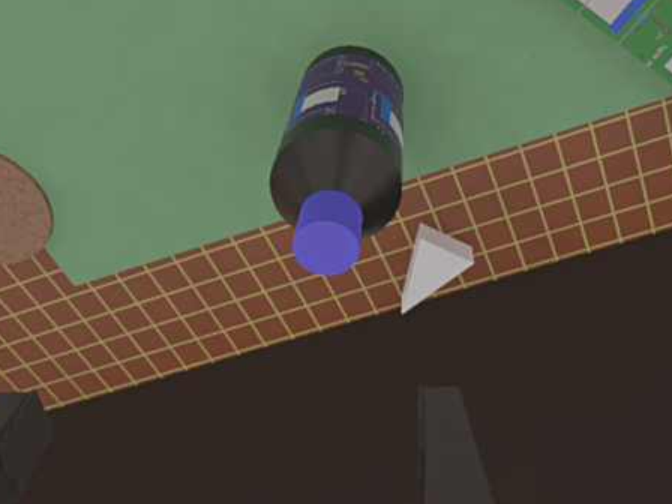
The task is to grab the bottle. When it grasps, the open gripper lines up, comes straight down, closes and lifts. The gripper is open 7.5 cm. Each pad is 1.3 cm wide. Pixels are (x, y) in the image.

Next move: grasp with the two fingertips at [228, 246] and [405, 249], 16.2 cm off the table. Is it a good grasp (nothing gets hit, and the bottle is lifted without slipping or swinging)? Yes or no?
Yes
